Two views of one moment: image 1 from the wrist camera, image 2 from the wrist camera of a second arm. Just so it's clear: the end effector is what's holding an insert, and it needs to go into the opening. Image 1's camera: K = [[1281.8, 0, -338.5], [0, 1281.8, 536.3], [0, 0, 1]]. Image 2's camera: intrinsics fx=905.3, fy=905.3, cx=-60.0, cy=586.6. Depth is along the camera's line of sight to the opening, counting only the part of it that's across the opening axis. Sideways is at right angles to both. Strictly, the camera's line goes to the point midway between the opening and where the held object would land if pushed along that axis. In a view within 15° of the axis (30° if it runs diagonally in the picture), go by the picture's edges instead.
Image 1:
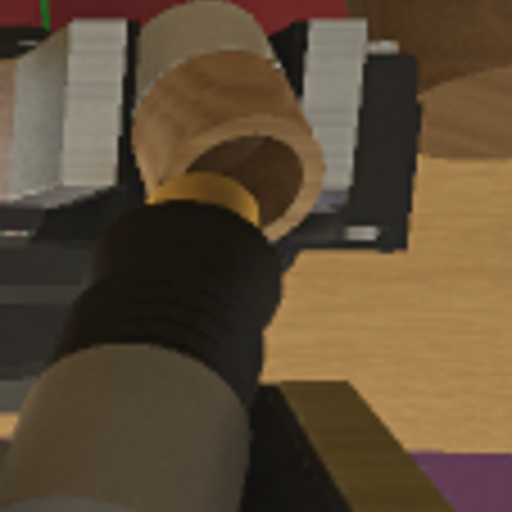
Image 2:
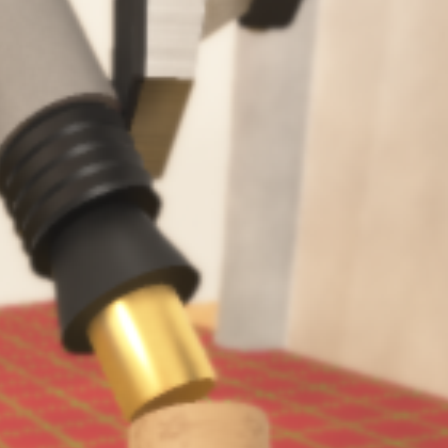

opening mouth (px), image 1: (238, 189)
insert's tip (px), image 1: (199, 221)
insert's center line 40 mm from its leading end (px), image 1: (121, 468)
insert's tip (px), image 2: (172, 402)
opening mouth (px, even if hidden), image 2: (196, 426)
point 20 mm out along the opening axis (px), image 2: (187, 270)
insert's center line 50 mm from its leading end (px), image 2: (13, 58)
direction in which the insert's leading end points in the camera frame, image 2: [0.35, 0.91, -0.20]
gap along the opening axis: 2 mm
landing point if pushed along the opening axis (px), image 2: (172, 419)
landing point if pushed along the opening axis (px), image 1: (195, 210)
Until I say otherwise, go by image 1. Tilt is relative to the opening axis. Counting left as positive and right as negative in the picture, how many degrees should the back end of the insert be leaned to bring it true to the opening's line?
-16°
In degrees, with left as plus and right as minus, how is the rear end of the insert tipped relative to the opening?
+16°
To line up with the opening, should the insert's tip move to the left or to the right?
right
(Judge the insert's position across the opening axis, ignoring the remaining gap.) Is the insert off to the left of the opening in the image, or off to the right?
It's off to the left.
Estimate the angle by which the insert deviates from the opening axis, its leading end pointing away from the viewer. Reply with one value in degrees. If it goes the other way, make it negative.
13
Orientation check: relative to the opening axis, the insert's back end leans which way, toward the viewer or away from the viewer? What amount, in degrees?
toward, 13°
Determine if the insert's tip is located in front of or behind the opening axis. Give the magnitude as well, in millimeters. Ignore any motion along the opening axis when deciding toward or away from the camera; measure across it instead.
0 mm
